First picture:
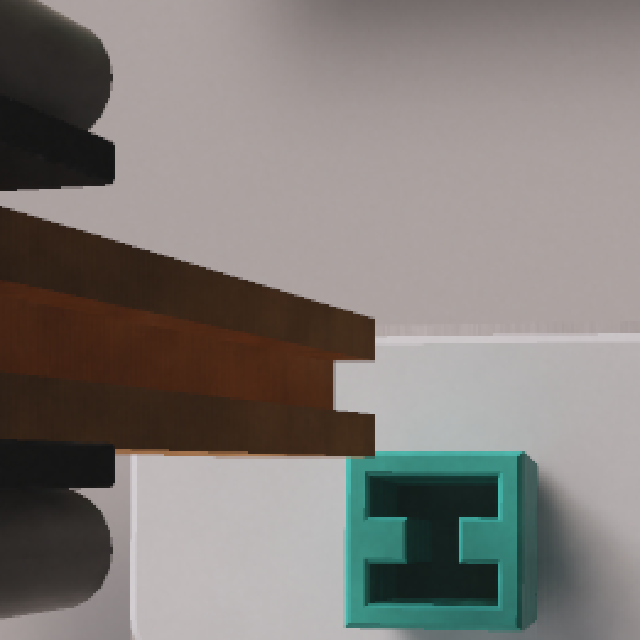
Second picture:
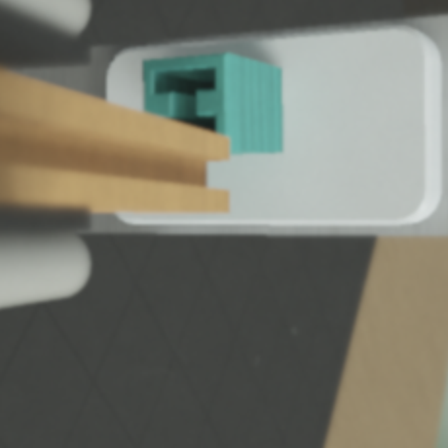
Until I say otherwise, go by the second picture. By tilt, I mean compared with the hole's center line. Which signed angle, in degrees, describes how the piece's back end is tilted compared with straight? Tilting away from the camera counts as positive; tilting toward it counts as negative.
-7°
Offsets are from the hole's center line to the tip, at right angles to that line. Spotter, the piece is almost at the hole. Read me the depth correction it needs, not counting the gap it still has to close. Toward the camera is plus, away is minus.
-8.0 mm
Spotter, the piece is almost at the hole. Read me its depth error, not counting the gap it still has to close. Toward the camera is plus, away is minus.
+8.0 mm
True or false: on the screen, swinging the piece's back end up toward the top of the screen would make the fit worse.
True
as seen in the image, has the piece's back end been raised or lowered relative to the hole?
it's been raised.
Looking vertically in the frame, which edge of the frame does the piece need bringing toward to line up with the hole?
The top edge
